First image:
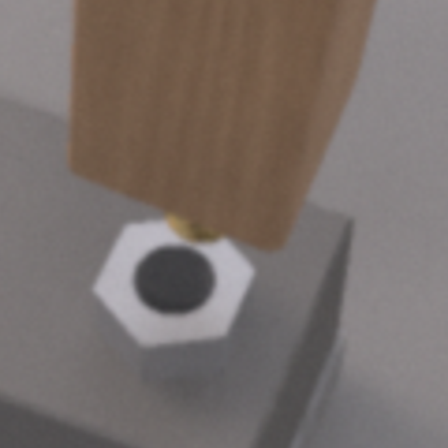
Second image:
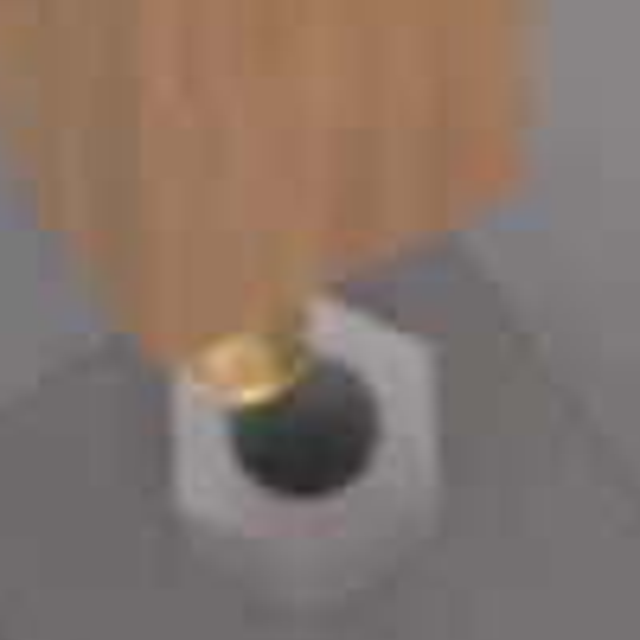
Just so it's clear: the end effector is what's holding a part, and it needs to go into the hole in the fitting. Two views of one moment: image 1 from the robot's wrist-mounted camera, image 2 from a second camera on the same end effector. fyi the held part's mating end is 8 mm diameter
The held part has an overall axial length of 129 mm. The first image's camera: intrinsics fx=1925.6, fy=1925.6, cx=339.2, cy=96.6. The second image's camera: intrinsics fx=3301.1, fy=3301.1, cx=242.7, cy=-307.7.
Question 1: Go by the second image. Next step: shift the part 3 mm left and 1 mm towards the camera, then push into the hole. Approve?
No. That move goes the wrong way. Tilt the part's rear end 4 deg left and 8 deg towards the camera, pivoting on its lower end. Shift the part 3 mm right and 1 mm towards the camera. Then guide it straight in.
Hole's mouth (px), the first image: [174, 279]
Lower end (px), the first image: [201, 212]
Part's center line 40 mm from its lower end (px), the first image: [229, 23]
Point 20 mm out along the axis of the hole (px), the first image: [175, 178]
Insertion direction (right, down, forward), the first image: [-0.07, 0.59, 0.80]
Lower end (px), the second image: [240, 342]
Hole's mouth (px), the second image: [304, 424]
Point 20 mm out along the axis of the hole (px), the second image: [287, 290]
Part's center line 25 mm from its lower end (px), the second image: [235, 86]
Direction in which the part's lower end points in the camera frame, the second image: [0.01, 0.67, 0.74]
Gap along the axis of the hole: 11 mm
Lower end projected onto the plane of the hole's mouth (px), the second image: [252, 417]
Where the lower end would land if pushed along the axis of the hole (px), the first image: [200, 269]
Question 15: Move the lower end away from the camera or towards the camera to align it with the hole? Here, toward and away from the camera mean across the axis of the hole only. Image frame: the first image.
Towards
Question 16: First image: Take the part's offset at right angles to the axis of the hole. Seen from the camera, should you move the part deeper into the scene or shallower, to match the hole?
Shallower
